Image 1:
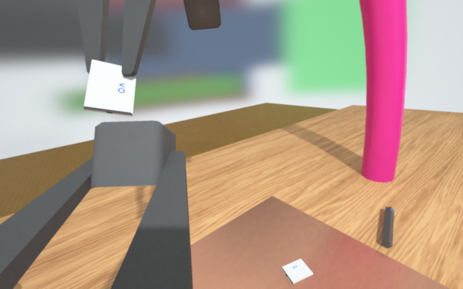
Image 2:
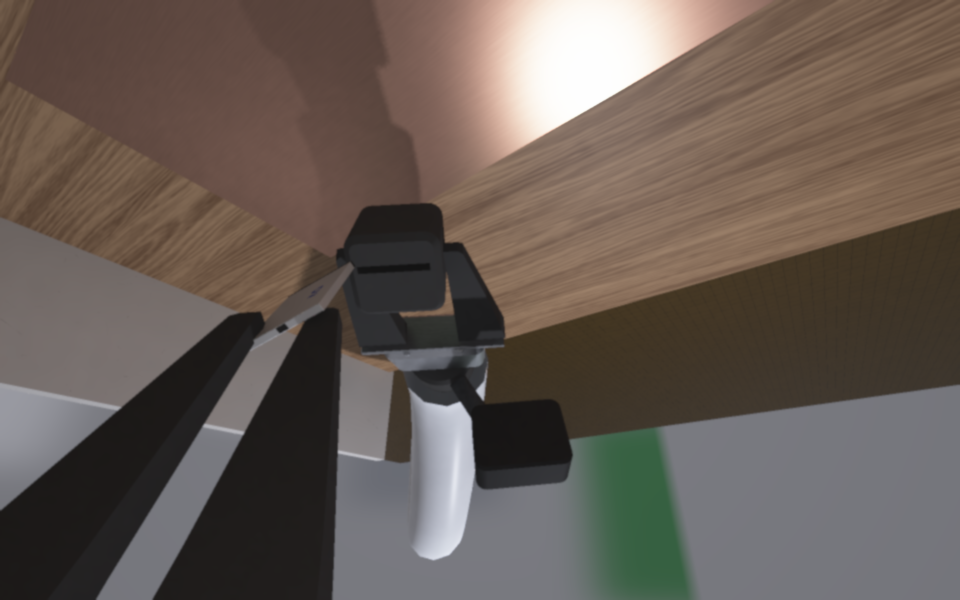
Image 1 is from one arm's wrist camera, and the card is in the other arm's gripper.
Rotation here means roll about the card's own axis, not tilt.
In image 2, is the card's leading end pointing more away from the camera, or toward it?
Away
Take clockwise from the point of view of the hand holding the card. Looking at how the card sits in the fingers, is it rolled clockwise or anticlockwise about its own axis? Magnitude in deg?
Anticlockwise, 27°
